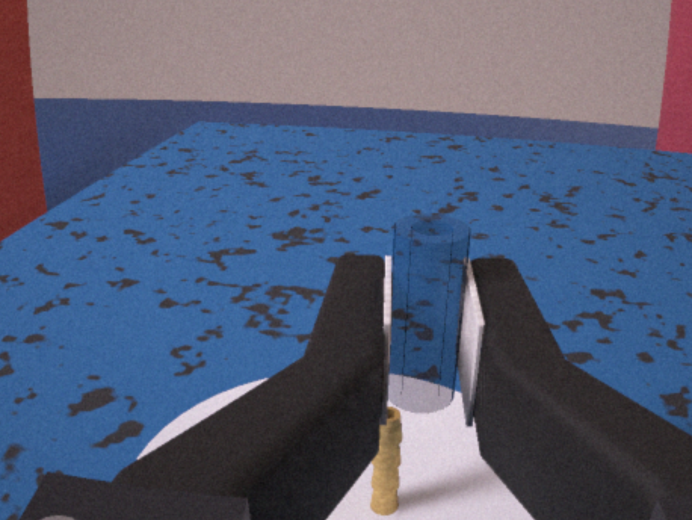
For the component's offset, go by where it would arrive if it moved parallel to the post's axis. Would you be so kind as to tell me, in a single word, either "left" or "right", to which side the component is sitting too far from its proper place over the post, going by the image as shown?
right
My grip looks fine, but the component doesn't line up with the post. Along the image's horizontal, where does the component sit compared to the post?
To the right of it.
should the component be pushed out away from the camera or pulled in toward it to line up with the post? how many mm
pushed out away from the camera, 7 mm
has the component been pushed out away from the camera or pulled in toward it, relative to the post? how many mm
pulled in toward the camera, 7 mm
